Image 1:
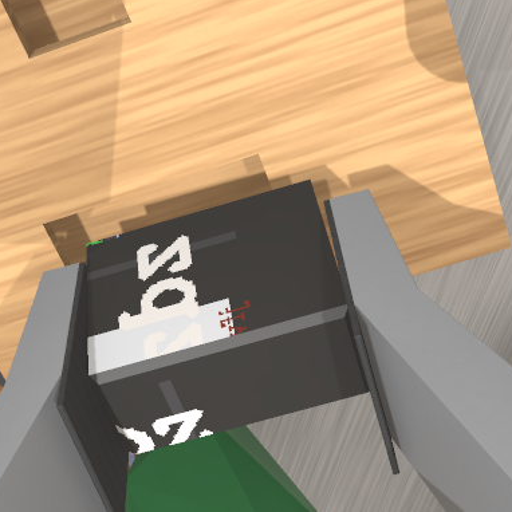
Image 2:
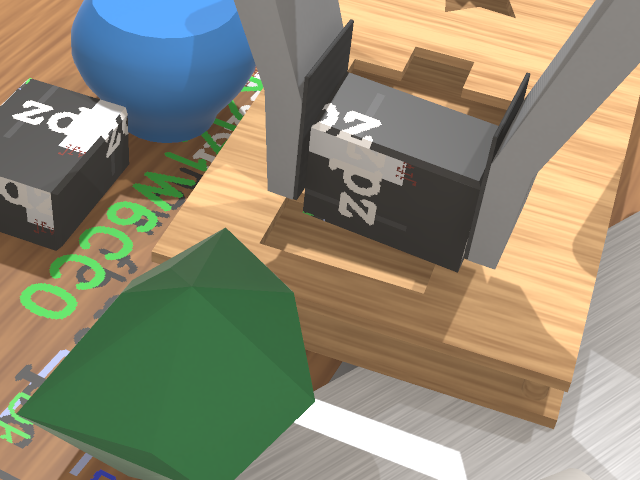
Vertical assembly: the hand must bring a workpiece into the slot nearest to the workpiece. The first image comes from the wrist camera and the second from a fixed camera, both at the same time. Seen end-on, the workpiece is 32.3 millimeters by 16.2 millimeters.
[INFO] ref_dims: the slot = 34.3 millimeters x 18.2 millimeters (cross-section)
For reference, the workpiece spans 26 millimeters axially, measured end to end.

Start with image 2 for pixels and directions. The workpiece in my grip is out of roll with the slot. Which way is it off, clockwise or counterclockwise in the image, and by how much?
Clockwise, by 4°.

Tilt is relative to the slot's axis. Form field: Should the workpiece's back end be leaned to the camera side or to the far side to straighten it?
The back end should be leaned 9° to the far side.

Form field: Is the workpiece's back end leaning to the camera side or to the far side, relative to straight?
The back end leans 9° to the camera side.

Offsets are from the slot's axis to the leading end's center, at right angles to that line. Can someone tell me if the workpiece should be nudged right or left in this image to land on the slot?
It should be nudged left.

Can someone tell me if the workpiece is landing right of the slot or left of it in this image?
It's landing right of it.

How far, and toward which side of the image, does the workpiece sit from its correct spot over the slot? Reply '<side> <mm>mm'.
right 7mm
